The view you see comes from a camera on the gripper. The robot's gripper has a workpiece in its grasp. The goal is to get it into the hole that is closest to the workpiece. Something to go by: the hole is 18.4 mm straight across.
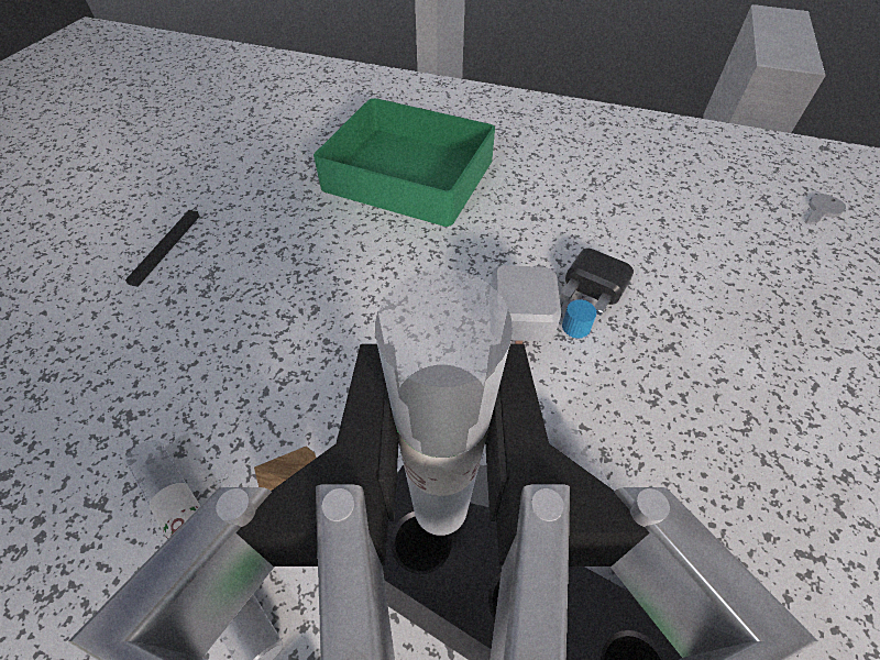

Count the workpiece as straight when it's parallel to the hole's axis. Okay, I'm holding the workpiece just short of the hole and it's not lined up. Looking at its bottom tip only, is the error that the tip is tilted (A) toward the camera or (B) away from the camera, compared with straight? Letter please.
B
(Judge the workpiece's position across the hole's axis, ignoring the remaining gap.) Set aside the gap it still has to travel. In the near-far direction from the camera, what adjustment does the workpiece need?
Move it nearer the camera.
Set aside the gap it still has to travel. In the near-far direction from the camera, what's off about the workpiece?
It's too far from the camera.
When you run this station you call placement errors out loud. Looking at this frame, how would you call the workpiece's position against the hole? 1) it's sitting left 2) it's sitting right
2
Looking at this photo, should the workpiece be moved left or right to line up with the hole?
It should be moved left.
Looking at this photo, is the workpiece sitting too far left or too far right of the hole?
It's sitting too far right.
